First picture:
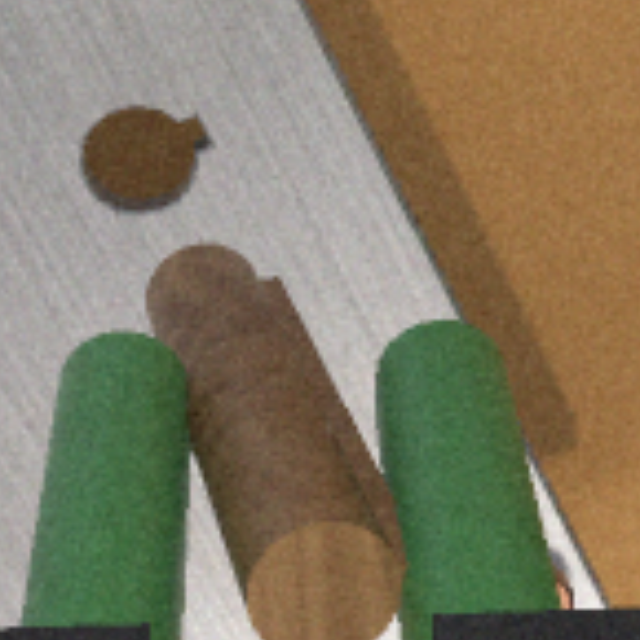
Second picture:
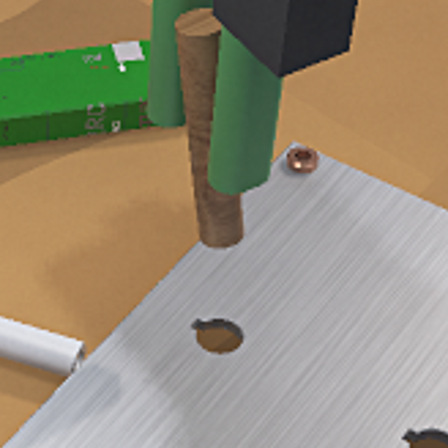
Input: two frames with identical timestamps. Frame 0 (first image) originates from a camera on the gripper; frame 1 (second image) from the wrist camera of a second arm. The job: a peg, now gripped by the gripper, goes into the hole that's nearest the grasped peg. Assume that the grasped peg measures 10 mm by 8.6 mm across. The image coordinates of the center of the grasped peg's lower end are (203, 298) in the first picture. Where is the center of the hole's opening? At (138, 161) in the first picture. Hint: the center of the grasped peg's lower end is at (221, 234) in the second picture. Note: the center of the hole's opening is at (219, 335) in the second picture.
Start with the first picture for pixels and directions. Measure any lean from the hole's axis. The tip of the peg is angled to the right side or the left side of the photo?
It is angled to the left side.

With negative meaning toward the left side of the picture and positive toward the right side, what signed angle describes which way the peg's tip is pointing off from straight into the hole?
-9.0°

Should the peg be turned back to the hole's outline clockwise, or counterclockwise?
counterclockwise

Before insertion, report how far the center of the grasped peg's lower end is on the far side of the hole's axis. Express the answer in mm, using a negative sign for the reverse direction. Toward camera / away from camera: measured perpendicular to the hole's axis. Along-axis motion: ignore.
1

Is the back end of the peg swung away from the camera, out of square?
No

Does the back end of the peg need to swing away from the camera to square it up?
Yes

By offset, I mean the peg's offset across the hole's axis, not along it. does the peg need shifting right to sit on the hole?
no

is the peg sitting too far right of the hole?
yes

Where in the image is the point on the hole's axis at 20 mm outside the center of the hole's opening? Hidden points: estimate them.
(125, 263)

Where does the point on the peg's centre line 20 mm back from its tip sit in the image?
(247, 405)

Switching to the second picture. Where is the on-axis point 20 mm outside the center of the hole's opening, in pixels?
(227, 264)

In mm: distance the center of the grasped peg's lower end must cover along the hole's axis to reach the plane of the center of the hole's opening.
22 mm

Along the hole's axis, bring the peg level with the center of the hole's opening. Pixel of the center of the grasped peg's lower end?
(212, 312)

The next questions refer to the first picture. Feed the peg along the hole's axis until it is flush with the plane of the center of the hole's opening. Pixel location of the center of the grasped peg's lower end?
(209, 183)

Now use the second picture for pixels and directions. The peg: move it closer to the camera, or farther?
Closer

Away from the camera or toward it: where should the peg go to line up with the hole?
Toward it
